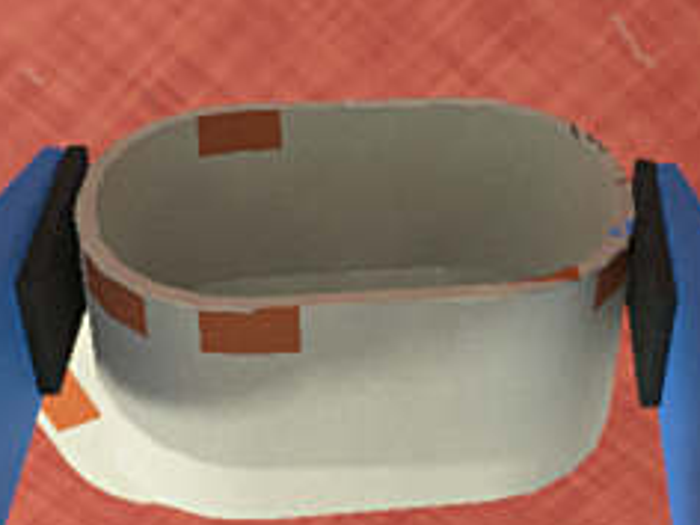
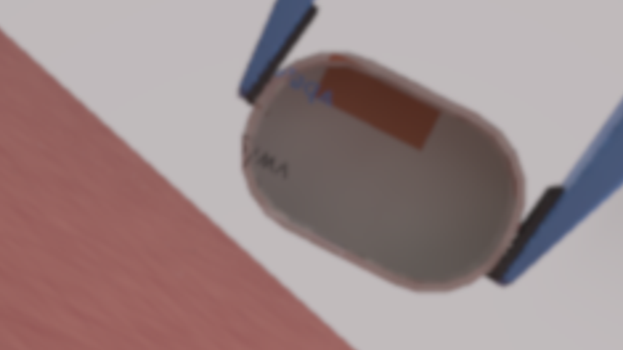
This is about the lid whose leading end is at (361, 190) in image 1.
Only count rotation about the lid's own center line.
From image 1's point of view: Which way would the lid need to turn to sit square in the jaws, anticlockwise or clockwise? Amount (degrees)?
9° clockwise
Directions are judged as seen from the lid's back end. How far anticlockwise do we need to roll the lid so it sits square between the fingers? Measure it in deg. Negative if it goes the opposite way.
9
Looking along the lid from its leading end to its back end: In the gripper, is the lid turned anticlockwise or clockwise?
anticlockwise
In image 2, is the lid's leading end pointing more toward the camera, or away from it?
toward
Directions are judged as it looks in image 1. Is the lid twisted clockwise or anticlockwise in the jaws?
anticlockwise
